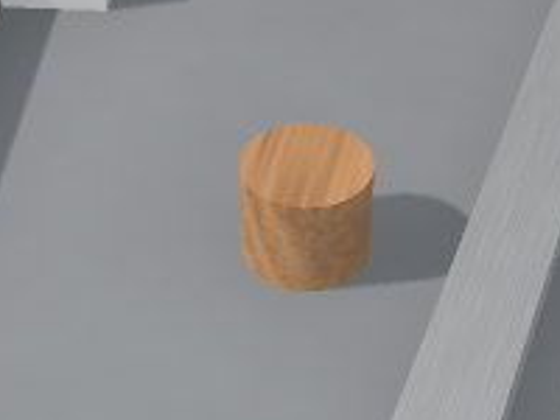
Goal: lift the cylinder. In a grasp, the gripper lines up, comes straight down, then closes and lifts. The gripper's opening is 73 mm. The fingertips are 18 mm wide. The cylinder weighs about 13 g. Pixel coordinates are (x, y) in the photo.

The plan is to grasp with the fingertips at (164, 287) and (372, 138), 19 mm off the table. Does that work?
Yes
